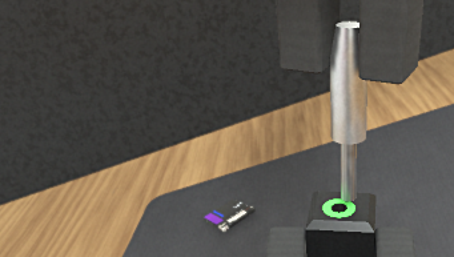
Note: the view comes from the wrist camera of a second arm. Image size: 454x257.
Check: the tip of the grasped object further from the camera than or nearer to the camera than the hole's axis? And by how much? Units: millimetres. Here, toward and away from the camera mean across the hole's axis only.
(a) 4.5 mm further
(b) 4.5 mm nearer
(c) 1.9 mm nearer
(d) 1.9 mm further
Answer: d
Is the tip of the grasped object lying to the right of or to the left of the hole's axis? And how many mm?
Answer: Right, 2.5 mm
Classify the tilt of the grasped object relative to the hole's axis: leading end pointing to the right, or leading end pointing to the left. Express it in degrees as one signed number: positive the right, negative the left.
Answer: +1
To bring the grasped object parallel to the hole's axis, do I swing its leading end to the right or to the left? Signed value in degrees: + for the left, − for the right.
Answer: +1
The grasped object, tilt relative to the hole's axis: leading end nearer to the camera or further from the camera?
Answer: Nearer
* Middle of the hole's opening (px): (338, 208)
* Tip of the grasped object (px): (348, 199)
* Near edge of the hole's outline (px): (338, 212)
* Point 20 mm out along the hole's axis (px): (339, 139)
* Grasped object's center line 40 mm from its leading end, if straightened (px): (351, 45)
